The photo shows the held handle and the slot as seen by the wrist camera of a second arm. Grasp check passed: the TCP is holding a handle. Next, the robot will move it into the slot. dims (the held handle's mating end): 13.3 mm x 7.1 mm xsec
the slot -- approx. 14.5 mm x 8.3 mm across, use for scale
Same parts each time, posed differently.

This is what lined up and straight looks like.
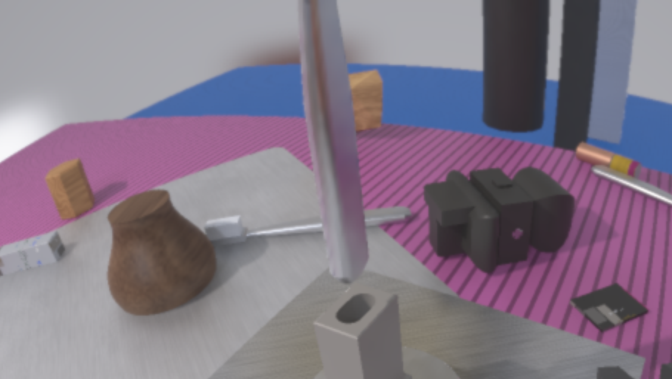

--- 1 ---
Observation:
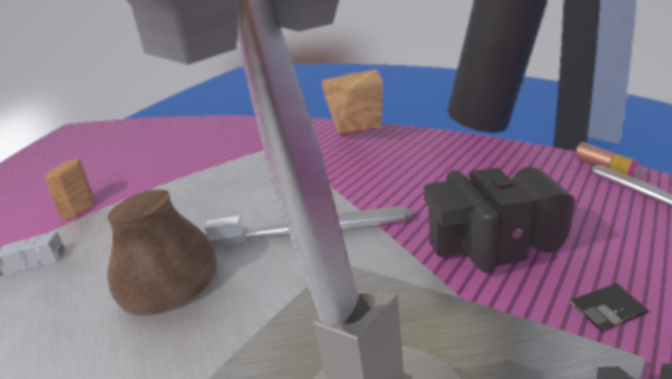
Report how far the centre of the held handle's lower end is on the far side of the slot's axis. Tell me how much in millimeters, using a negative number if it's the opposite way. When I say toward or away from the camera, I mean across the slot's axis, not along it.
-6
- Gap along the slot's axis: 3 mm

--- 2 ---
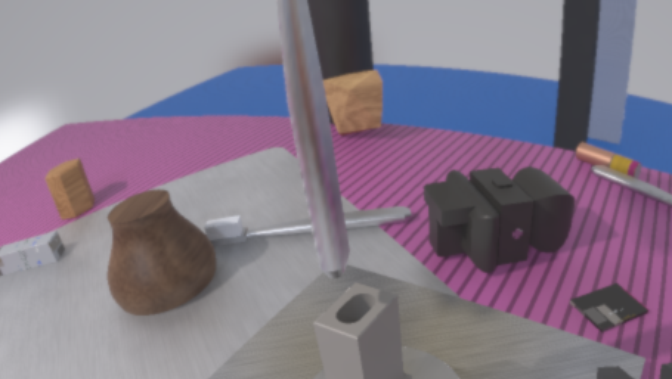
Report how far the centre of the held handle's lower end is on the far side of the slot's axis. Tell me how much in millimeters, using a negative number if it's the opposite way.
3
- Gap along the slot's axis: 12 mm

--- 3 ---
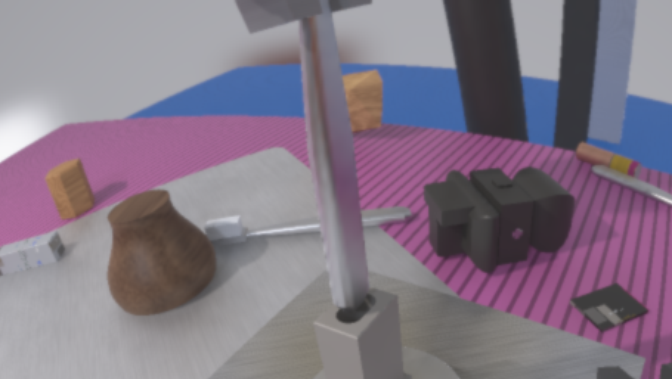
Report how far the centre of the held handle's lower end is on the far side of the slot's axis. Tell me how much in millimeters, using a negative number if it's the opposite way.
2
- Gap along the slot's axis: 0 mm
